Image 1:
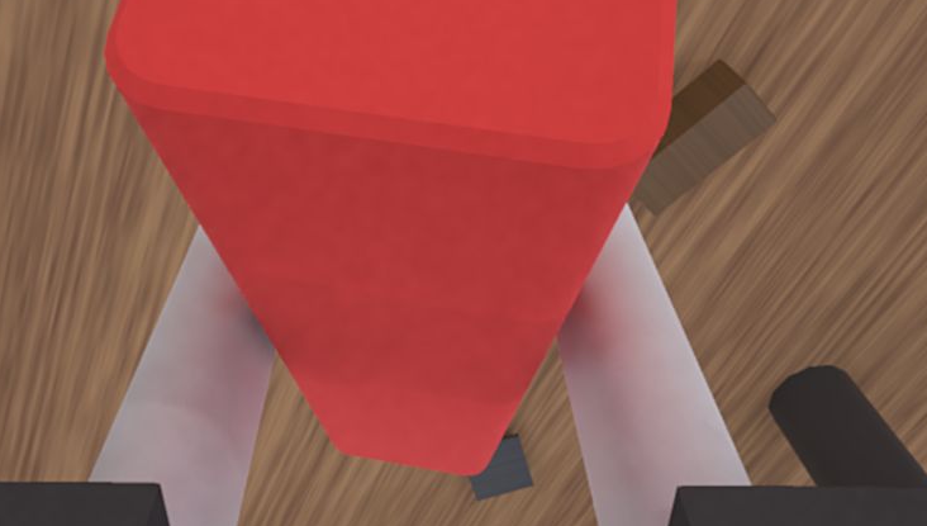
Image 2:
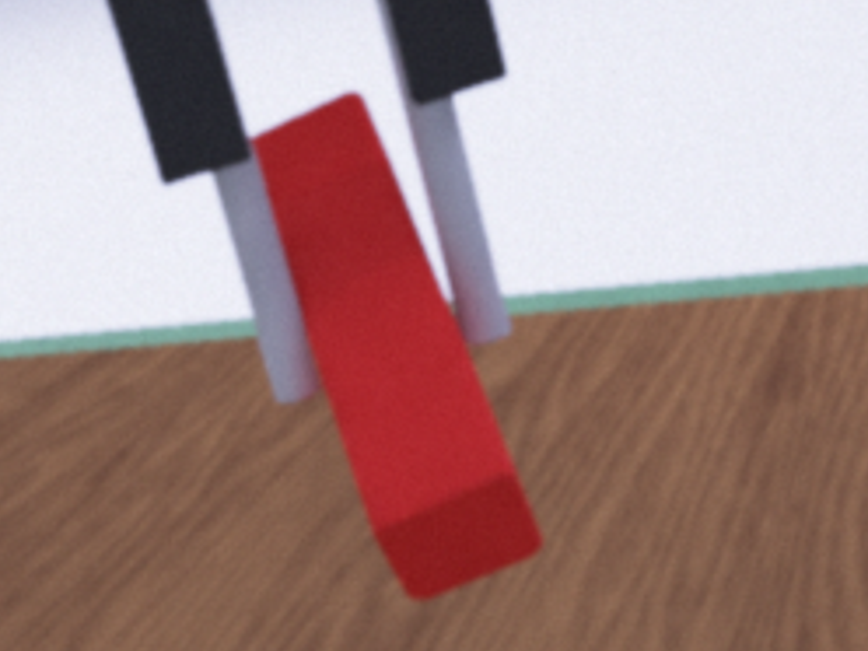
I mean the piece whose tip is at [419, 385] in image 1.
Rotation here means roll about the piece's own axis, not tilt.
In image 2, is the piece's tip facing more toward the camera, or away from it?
Toward
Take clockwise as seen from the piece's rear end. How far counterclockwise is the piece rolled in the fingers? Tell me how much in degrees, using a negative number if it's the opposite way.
-9.5
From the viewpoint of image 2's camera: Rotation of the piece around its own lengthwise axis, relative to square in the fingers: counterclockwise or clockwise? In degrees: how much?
9.5° counterclockwise
